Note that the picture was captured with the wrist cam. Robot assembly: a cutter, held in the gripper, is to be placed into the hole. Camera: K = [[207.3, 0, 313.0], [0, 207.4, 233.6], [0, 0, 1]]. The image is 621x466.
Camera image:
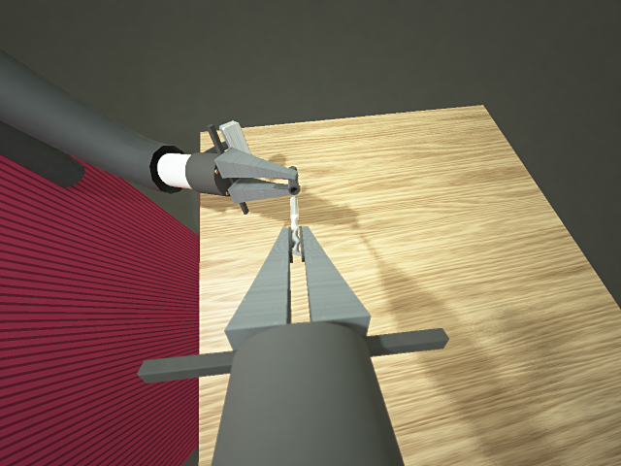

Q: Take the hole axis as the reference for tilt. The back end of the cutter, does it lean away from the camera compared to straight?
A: No
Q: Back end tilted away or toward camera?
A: toward
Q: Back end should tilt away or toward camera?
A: away
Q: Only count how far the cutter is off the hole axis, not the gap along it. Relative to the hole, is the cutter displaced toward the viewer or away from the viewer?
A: Toward the viewer
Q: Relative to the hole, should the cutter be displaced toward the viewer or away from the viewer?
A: Away from the viewer
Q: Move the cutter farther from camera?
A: Yes
